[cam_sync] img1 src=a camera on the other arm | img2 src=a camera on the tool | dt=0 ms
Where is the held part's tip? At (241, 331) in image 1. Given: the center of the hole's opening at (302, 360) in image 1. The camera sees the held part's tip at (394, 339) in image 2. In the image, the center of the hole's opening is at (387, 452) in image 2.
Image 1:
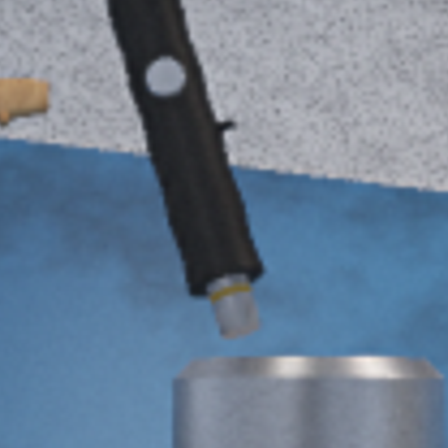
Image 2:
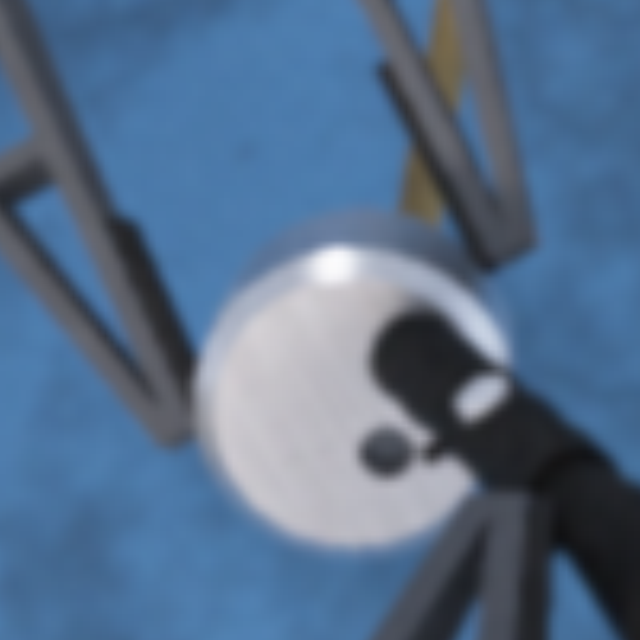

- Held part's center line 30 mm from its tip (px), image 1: (155, 43)
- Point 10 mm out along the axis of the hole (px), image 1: (302, 257)
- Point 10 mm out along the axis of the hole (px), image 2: (382, 496)
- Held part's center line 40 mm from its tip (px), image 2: (596, 516)
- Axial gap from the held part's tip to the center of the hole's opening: 2 mm
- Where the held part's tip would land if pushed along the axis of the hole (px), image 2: (395, 330)
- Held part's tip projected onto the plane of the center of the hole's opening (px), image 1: (241, 358)

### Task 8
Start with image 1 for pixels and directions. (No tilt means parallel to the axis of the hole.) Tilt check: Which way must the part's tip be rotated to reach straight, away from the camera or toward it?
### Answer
The tip must be rotated 11° away from the camera.

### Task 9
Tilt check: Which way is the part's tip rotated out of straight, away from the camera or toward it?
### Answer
The tip is rotated 11° toward the camera.

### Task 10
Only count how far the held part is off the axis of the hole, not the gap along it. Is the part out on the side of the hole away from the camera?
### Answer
No

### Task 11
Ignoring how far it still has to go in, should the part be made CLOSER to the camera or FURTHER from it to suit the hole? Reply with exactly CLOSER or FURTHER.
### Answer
FURTHER

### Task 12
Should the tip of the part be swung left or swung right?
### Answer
It should be swung left.

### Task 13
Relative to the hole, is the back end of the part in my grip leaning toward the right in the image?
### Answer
No

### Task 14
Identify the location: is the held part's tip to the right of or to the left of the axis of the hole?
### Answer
Left
